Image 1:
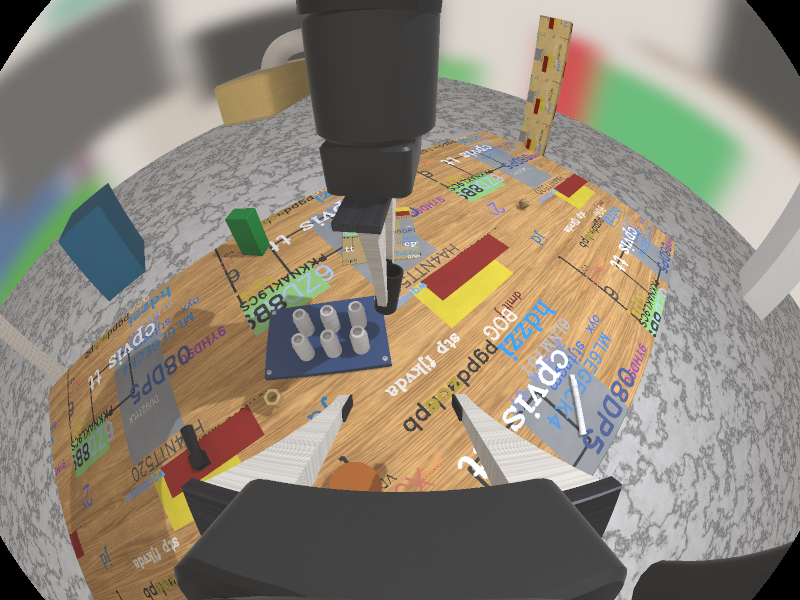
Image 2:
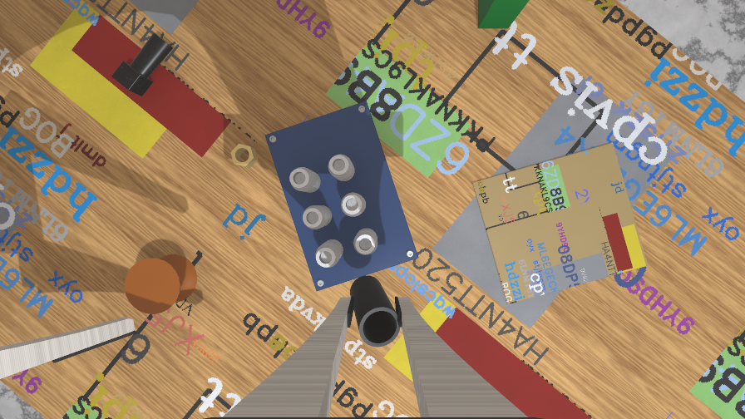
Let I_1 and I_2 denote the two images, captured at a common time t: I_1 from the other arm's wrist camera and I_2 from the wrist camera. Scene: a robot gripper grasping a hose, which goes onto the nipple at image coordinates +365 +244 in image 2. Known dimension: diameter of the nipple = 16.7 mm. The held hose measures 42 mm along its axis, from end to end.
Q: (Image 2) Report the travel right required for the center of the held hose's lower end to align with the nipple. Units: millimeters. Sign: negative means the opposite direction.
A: -0.6

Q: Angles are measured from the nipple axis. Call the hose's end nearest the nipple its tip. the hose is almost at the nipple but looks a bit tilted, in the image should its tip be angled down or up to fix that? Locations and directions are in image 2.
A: its tip should be angled down.

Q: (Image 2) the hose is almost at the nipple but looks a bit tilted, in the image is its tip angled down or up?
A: its tip is angled up.

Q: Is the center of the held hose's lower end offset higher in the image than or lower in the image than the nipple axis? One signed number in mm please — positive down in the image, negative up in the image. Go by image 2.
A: 29.3

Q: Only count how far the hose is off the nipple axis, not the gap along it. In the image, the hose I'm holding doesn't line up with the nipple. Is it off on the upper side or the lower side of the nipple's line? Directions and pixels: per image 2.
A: lower

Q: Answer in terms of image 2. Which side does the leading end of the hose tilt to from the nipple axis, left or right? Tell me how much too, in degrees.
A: left, 11°

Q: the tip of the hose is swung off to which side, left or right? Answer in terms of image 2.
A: left
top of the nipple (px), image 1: [355, 306]
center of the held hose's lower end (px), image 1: [385, 306]
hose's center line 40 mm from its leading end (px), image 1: [390, 272]
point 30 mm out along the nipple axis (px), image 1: [350, 286]
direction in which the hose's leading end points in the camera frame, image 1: [-0.14, 0.71, 0.69]
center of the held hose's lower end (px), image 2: [366, 290]
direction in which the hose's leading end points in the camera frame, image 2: [-0.18, -0.12, 0.98]
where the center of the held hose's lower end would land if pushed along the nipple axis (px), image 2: [366, 288]
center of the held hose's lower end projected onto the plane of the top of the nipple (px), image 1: [385, 309]

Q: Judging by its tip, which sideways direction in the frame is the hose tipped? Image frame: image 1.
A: Left
